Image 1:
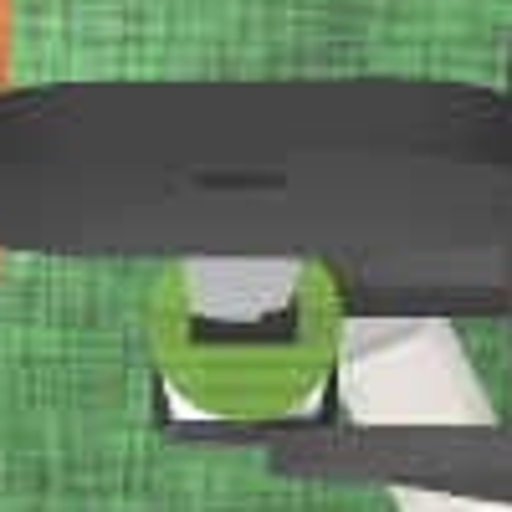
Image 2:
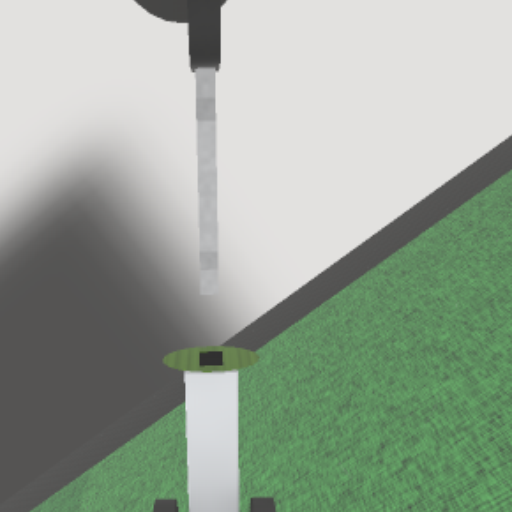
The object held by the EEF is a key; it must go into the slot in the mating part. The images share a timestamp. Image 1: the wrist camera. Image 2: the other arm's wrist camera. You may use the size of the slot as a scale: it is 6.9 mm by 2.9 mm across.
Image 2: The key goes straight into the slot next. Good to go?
Yes. It's lined up and straight, so push it straight in.
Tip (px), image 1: (243, 302)
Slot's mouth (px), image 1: (244, 321)
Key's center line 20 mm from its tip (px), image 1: (243, 243)
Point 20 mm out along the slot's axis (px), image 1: (243, 270)
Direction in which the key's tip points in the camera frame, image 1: [0.03, 0.32, 0.95]
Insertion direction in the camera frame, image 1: [0.03, 0.32, 0.95]
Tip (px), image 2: (209, 293)
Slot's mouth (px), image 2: (210, 358)
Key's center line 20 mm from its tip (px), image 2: (206, 117)
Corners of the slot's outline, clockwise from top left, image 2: (199, 351), (222, 351), (223, 365), (199, 366)
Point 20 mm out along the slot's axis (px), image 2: (207, 193)
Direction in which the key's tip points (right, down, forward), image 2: [0.04, 0.93, 0.36]
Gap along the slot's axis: 8.3 mm
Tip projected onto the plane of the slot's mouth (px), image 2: (210, 358)
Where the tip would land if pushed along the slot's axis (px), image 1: (244, 321)
